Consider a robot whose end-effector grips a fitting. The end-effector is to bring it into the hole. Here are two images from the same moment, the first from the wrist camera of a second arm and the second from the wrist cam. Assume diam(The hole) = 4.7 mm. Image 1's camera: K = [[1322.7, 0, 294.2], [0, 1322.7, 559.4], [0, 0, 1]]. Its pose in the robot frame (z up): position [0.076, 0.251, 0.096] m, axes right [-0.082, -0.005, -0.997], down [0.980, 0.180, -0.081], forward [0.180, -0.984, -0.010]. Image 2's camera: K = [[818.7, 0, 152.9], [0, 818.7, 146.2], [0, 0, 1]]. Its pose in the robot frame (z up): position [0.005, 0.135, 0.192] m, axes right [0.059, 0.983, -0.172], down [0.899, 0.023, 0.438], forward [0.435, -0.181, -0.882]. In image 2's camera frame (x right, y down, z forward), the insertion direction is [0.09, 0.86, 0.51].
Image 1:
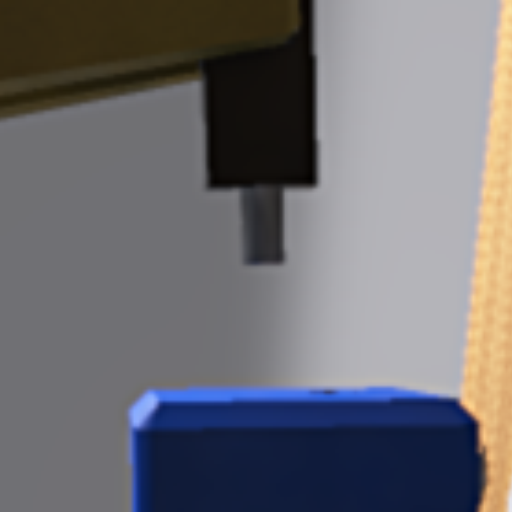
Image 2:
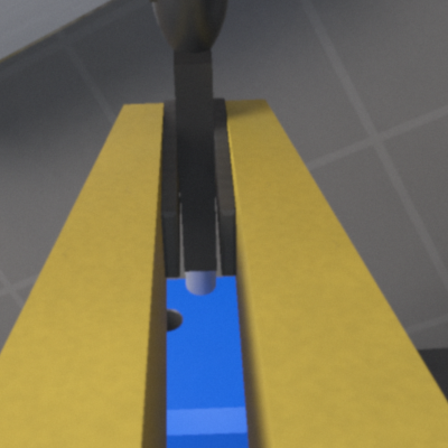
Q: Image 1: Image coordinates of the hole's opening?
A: (325, 392)
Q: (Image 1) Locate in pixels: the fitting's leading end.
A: (263, 264)
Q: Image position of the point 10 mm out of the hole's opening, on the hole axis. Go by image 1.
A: (325, 292)
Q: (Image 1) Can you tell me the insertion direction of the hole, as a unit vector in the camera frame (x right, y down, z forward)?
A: [0.01, 0.99, 0.17]
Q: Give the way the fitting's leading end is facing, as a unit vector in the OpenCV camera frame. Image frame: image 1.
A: [0.03, 0.98, 0.20]
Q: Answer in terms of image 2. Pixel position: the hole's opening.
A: (166, 320)
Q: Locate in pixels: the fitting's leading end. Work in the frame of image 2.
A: (201, 285)
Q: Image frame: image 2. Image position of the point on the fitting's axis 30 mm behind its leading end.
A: (193, 92)
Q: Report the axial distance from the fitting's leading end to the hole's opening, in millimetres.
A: 12.4 mm
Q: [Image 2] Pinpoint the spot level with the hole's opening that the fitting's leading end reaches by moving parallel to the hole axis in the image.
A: (206, 351)
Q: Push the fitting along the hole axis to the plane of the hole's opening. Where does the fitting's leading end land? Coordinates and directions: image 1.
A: (264, 395)
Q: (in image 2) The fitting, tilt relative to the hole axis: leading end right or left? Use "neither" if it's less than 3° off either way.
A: neither
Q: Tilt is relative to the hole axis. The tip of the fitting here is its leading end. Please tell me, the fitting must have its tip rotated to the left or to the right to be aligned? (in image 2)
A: To the right.
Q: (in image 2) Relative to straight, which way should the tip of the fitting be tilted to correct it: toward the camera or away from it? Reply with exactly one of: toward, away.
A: toward
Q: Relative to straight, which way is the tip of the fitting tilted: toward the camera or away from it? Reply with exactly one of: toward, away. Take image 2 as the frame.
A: away
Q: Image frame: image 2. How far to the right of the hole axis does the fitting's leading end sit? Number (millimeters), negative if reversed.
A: 5.4
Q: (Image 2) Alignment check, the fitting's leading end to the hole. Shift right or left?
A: Left
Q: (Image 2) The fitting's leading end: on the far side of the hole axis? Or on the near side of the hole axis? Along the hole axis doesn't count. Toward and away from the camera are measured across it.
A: Near side
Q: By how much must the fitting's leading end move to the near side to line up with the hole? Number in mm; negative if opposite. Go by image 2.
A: -7.3
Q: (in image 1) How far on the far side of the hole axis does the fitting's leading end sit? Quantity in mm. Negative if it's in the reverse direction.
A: -6.7
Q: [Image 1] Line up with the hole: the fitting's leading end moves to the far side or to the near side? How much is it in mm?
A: Far side, 6.7 mm
